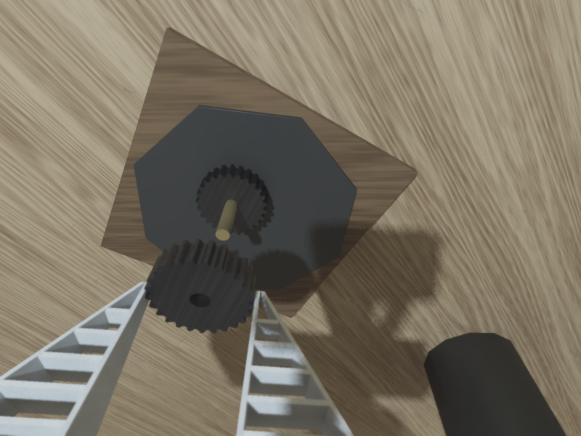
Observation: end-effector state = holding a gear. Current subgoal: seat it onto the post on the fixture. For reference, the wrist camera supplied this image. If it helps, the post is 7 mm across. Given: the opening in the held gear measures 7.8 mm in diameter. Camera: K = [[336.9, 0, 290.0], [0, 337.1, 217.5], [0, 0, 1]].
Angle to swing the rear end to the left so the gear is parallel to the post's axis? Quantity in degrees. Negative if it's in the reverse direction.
0
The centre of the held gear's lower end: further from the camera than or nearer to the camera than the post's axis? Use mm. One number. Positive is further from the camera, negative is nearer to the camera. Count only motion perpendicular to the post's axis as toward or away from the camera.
-7.6
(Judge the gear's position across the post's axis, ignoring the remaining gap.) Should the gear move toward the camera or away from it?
away
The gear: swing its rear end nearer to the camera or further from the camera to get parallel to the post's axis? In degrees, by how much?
nearer, 1°
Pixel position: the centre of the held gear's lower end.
(206, 277)
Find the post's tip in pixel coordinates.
(222, 235)
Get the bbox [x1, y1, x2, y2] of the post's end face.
[215, 229, 229, 240]
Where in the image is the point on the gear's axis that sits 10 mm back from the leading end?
(200, 297)
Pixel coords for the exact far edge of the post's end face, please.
(221, 240)
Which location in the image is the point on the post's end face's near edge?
(224, 229)
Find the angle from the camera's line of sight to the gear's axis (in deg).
48°
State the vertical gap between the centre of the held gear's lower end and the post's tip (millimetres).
37.0 mm
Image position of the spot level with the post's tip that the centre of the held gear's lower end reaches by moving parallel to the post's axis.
(223, 222)
